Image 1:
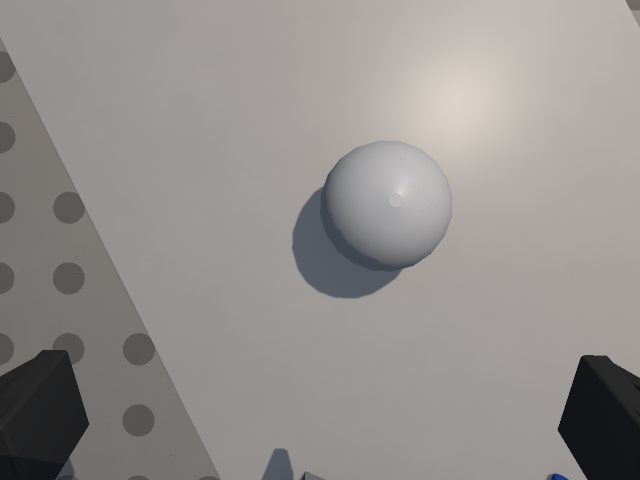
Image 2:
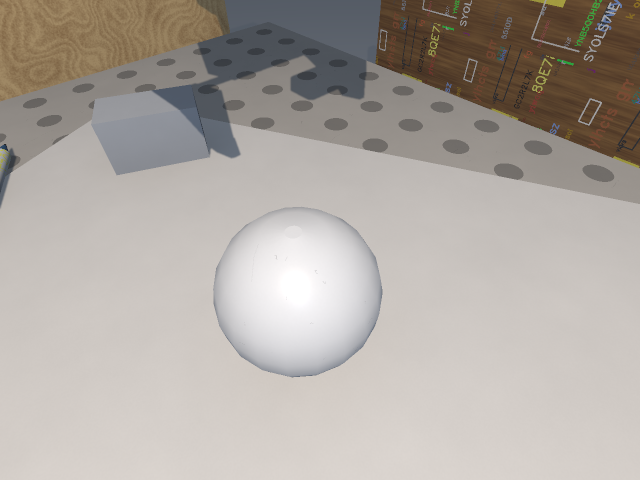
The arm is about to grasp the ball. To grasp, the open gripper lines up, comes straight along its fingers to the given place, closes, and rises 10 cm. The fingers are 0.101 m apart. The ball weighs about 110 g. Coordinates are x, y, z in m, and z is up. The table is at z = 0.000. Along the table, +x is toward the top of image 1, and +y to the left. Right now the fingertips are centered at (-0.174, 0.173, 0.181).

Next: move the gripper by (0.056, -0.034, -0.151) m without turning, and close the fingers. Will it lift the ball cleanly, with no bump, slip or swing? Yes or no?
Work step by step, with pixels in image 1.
Open fingertips: (294, 197) and (475, 198)
Their height above the table: 0.030 m
Way in: clear.
The fingers overlap it by 0.043 m from their tips.
Width at the pads: 0.069 m
Once gripped, the pads press on it head-on.
Weight: about 110 g
Center of mass: (384, 206)
The pads can hold that.
Answer: Yes
